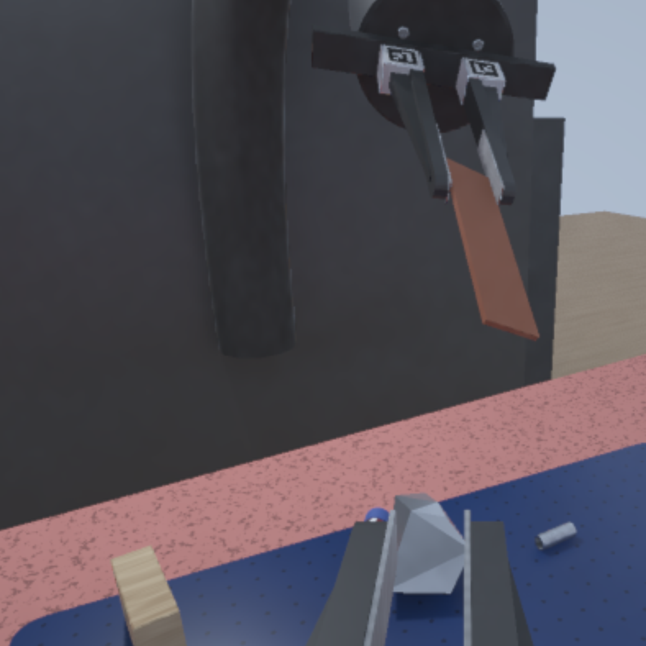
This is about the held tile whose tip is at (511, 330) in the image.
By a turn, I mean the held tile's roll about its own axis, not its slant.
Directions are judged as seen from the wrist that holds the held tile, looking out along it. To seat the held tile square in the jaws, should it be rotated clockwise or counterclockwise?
Clockwise
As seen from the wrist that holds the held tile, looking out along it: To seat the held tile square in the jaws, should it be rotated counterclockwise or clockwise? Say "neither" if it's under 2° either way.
Clockwise
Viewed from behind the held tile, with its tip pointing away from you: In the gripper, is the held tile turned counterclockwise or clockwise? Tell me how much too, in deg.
Counterclockwise, 19.6°
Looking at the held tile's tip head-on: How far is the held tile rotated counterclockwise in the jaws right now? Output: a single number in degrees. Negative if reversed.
-19.6
